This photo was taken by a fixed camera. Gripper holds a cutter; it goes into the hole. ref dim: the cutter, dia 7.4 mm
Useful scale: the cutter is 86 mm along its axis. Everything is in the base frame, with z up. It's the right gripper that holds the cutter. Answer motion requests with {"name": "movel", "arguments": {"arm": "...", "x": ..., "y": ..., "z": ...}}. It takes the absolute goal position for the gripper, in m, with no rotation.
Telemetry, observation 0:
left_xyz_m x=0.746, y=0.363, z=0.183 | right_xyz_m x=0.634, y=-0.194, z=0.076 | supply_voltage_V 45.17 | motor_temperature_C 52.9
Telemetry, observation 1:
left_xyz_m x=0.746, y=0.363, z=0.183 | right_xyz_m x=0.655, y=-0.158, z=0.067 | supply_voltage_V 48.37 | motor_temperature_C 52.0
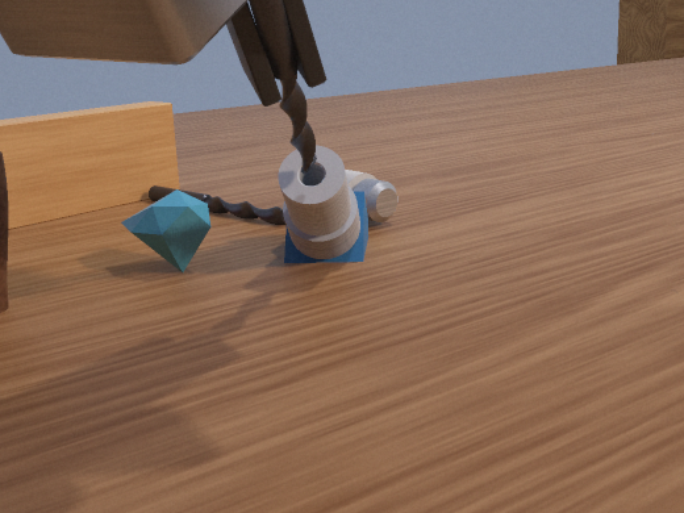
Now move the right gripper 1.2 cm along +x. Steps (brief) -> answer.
Now at x=0.655, y=-0.158, z=0.067
Move by x=0.012, y=0.000, z=0.000
x: 0.655 + 0.012 = 0.667
y: -0.158 + 0.000 = -0.158
z: 0.067 + 0.000 = 0.067
Answer: {"name": "movel", "arguments": {"arm": "right", "x": 0.667, "y": -0.158, "z": 0.067}}
